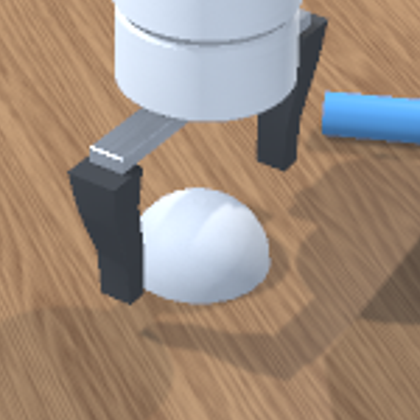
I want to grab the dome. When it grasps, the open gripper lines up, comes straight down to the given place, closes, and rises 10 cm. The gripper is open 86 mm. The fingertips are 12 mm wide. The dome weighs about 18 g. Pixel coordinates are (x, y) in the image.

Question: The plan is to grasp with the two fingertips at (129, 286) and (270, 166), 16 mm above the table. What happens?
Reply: It slips out of the fingers as they lift.
